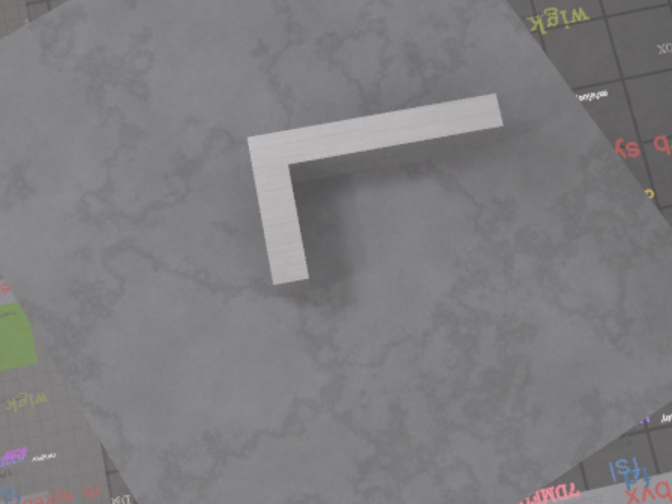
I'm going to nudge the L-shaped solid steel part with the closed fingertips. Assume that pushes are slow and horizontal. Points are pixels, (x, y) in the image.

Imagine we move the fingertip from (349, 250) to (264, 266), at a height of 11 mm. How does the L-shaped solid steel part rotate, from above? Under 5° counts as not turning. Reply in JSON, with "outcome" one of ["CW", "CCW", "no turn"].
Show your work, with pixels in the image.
In the image, it goes mostly left.
The center of mass is at (345, 170).
The push's line passes below the center of mass.
Pushing left, below the center of mass, turns it clockwise.
Answer: {"outcome": "CW"}
